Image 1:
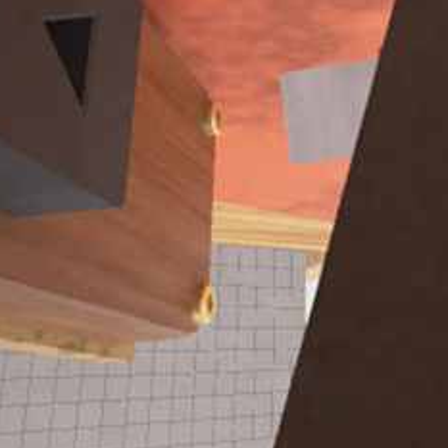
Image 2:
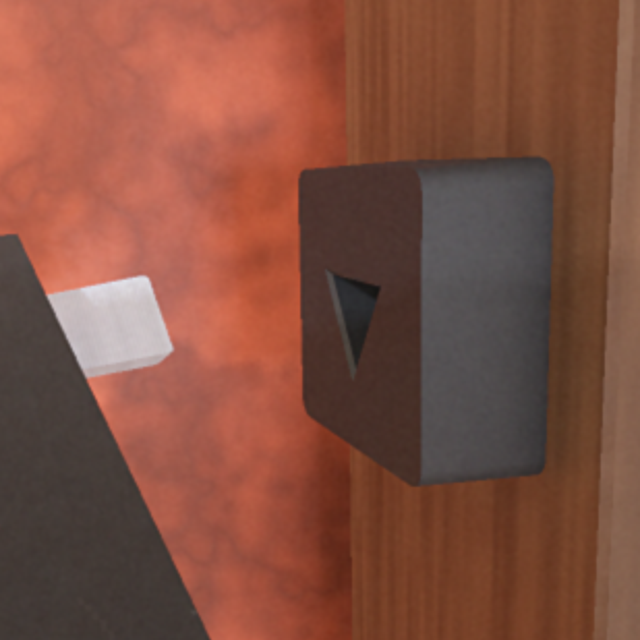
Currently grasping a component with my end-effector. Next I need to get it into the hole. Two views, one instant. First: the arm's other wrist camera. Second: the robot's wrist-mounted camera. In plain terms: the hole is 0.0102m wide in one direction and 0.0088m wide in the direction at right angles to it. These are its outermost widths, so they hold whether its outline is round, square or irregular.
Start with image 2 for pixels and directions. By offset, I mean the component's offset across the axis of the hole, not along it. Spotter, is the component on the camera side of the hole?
Yes

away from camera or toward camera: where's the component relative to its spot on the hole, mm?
toward camera, 8.5 mm

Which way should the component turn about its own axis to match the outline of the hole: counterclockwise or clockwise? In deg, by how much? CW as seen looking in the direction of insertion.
Counterclockwise, 40 degrees

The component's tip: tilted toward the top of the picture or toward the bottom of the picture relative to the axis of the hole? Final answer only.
Up

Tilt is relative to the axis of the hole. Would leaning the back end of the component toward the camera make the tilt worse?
No
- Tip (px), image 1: (293, 119)
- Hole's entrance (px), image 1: (77, 49)
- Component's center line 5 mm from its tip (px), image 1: (346, 111)
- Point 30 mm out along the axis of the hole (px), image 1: (397, 20)
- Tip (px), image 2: (160, 330)
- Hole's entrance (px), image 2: (351, 311)
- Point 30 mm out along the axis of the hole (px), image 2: (30, 341)
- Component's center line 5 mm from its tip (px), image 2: (100, 341)
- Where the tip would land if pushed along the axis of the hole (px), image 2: (396, 308)
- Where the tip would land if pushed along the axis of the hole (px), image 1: (75, 139)

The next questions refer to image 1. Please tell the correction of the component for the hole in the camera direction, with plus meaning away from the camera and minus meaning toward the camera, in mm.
+2.0 mm
